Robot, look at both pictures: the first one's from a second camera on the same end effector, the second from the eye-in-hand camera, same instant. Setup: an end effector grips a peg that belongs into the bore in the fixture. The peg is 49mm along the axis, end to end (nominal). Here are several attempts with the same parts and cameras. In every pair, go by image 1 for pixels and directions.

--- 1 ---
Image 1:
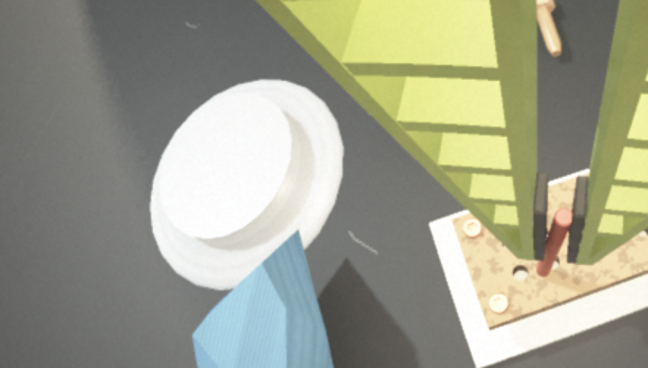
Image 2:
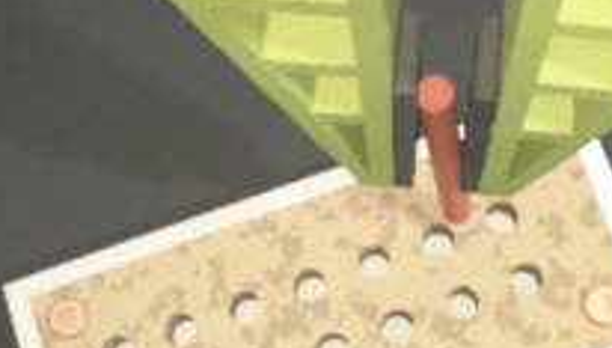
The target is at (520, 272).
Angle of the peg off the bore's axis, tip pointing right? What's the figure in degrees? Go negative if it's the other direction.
-5
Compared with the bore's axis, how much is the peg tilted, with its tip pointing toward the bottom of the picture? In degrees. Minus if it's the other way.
-1
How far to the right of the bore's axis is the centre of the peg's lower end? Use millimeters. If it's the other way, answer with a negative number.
6.8
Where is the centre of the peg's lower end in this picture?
(543, 270)

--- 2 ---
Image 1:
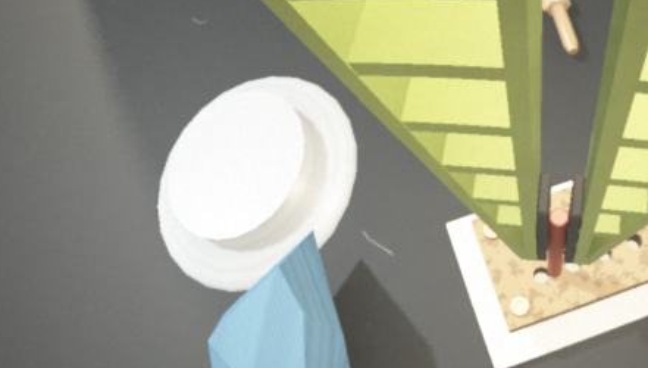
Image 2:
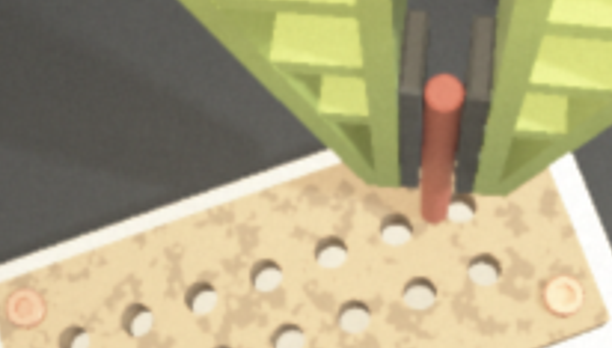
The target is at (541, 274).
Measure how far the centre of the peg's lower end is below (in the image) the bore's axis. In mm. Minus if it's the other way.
-0.9
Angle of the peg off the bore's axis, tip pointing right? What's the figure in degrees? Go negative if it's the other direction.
0
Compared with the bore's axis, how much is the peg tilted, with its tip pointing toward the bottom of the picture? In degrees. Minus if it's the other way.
0
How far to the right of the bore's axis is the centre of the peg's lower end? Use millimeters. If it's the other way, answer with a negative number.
3.8
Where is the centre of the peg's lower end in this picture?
(554, 271)

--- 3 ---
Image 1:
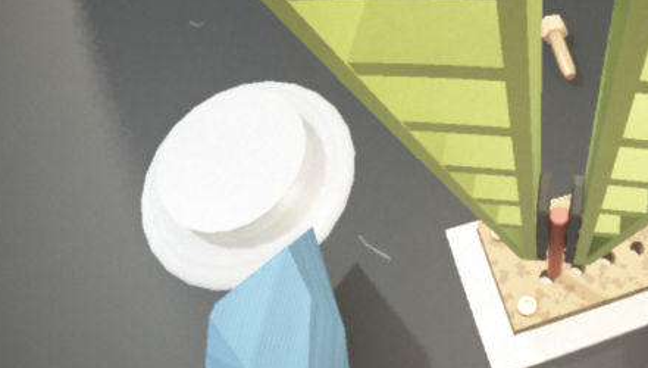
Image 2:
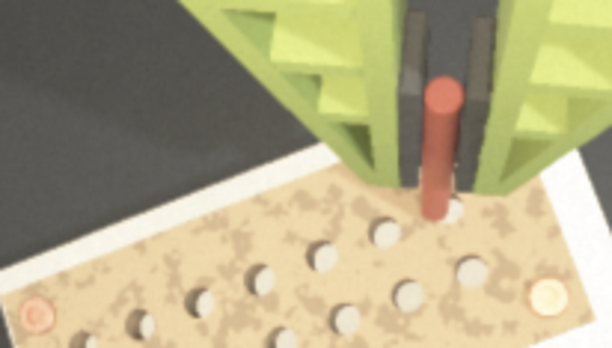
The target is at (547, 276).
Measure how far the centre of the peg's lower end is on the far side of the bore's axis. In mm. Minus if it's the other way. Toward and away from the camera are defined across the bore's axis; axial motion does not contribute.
1.0
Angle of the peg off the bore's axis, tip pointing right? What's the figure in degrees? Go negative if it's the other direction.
4
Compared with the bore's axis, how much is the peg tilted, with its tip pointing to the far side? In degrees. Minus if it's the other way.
8
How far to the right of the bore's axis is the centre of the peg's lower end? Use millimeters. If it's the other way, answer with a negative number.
1.4
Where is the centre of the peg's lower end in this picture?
(554, 272)

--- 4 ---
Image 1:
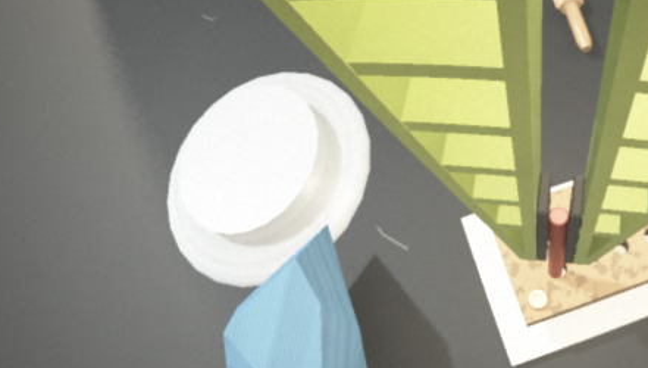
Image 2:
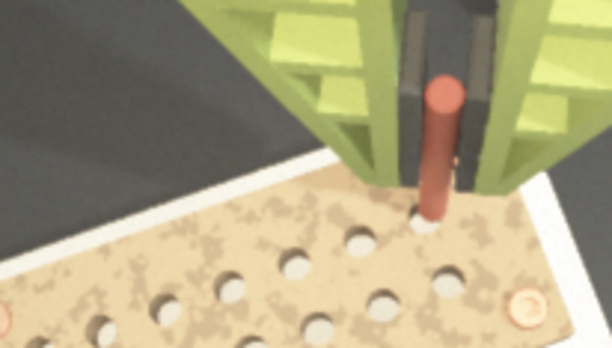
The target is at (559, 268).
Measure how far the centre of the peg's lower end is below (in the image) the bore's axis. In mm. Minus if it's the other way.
1.2
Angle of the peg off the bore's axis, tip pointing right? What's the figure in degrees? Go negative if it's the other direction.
0
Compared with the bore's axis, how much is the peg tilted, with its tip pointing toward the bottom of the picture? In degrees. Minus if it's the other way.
0
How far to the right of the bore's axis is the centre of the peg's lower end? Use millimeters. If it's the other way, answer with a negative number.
-1.1
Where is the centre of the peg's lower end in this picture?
(555, 271)

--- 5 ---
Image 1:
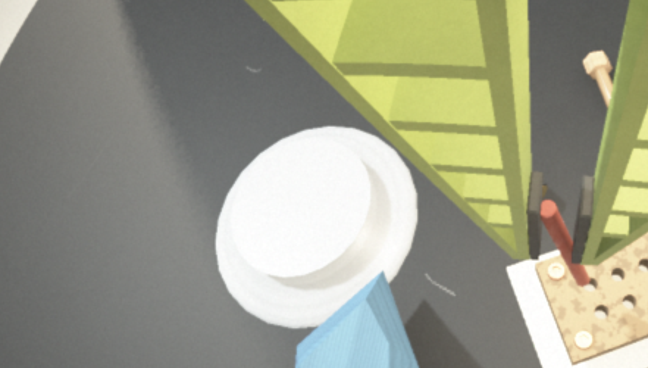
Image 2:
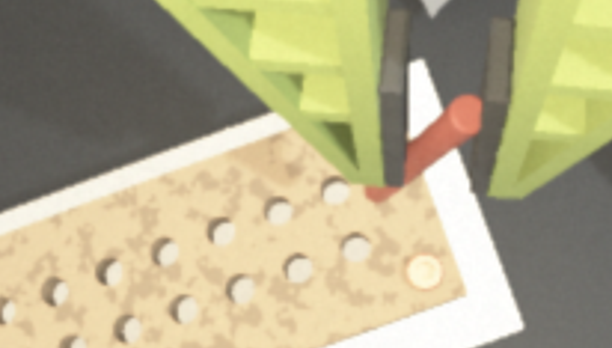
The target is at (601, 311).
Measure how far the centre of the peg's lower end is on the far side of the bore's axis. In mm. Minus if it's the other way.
1.0
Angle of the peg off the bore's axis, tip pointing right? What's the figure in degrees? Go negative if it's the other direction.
13
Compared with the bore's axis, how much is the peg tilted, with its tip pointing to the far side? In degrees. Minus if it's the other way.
4
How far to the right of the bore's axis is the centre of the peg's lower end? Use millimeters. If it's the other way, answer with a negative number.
-8.4
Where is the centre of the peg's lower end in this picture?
(582, 280)

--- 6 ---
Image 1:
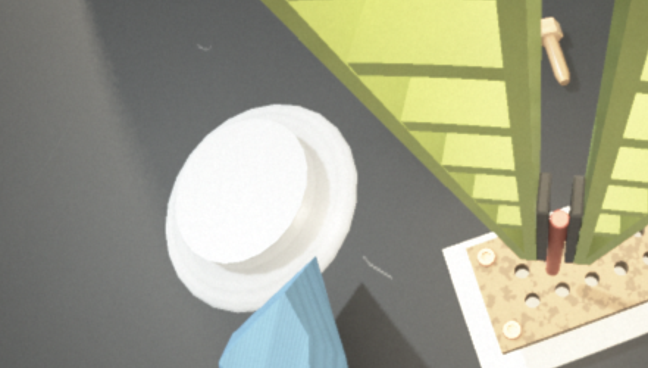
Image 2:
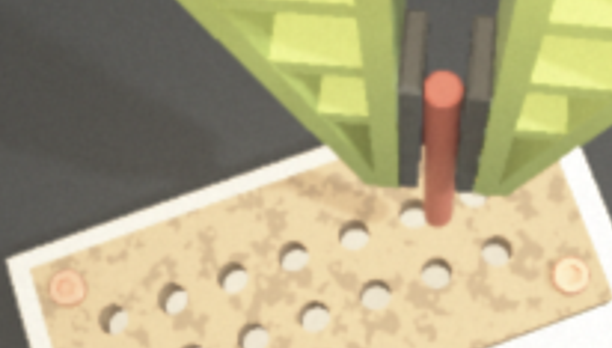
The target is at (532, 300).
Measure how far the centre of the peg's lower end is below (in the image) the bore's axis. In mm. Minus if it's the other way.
-6.6
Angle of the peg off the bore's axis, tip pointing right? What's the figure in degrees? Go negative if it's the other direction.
-1
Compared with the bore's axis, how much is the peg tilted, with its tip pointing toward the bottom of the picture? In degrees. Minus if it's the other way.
-2
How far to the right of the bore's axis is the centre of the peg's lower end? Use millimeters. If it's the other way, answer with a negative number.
6.0
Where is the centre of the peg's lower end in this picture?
(552, 269)
